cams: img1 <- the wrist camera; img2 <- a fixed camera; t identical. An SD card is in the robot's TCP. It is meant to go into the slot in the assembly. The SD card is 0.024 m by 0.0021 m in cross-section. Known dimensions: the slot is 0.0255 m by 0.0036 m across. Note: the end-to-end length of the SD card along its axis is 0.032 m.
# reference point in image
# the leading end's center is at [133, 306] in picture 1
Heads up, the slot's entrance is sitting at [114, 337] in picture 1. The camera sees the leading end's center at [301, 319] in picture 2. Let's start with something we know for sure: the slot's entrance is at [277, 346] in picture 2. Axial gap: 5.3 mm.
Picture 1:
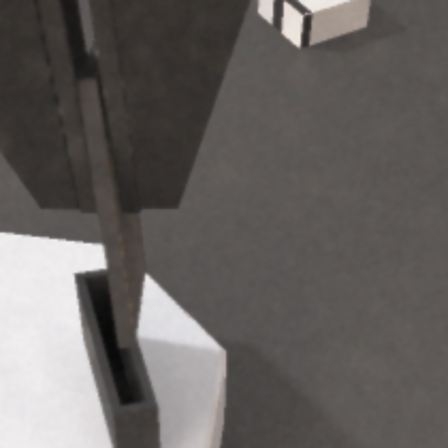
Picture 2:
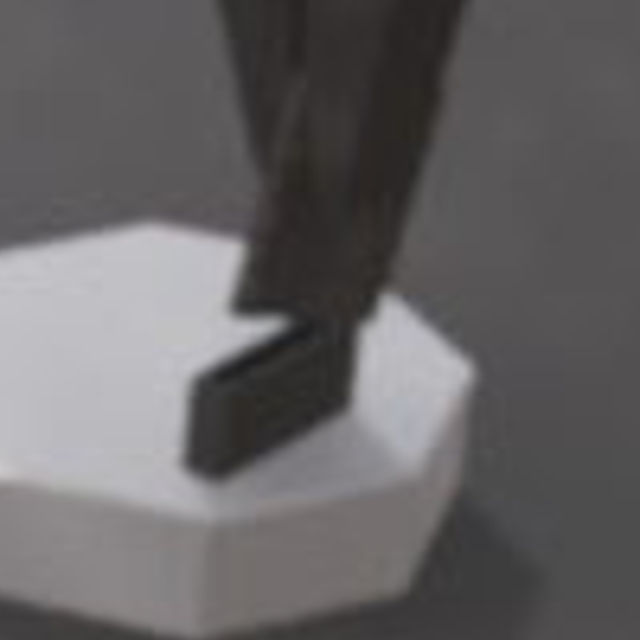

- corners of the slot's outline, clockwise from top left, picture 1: [84, 277], [108, 274], [146, 401], [120, 406]
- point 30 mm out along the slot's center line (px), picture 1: [94, 148]
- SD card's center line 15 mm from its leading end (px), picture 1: [118, 197]
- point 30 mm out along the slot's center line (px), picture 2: [301, 136]
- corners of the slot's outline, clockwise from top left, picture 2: [203, 376], [328, 307], [350, 317], [226, 386]
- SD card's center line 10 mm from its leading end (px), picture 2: [323, 245]
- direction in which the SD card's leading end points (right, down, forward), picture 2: [-0.21, 0.90, 0.38]
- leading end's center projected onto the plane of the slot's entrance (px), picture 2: [296, 355]
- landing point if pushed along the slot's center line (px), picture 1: [136, 333]
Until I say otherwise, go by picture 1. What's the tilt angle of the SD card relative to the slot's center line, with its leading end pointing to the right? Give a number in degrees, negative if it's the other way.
3
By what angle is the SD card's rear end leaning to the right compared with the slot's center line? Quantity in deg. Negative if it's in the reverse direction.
-3
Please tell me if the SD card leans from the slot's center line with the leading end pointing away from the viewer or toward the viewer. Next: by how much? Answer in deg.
toward, 18°
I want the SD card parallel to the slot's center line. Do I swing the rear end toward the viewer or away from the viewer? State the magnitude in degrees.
toward, 18°
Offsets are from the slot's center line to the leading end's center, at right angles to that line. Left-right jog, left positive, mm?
3.1 mm
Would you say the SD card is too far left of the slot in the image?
No
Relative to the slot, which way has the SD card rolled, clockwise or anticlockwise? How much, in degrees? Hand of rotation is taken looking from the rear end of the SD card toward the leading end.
clockwise, 15°
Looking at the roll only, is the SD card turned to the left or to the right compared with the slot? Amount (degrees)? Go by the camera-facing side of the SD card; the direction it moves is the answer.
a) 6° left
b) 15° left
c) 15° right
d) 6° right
b
